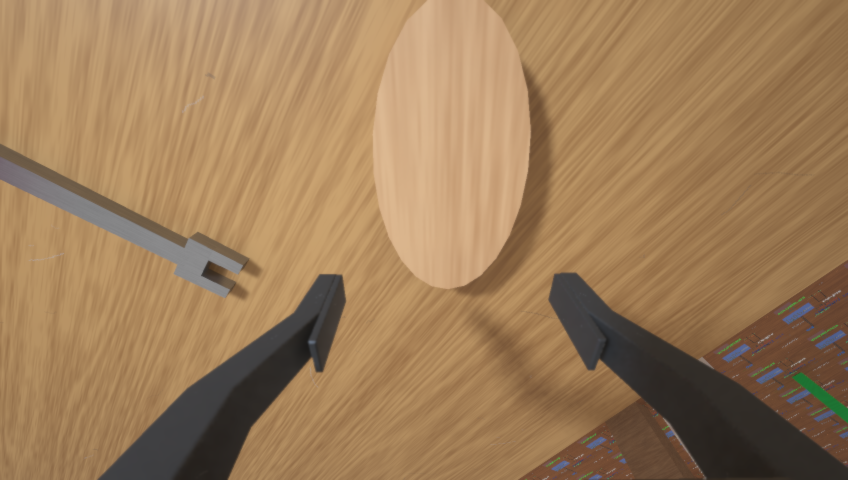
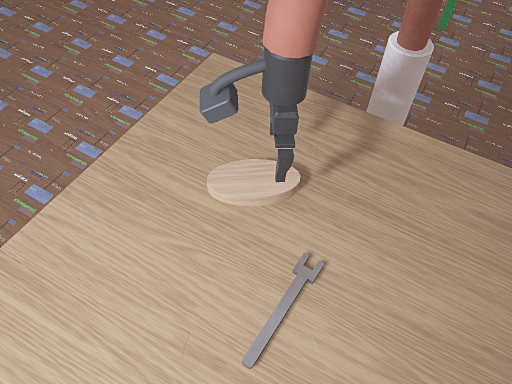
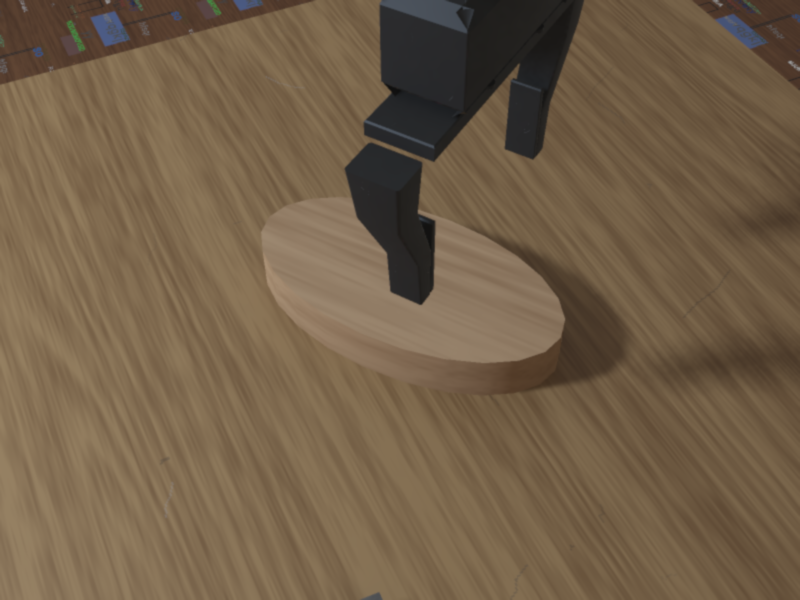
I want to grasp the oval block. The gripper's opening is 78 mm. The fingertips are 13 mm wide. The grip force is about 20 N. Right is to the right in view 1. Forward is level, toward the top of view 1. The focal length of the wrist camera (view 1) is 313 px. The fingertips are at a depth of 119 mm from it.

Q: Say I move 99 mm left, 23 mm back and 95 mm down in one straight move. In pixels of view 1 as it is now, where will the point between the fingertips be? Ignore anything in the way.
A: (290, 230)

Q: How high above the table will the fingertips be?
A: -22 mm

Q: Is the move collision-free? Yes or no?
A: No
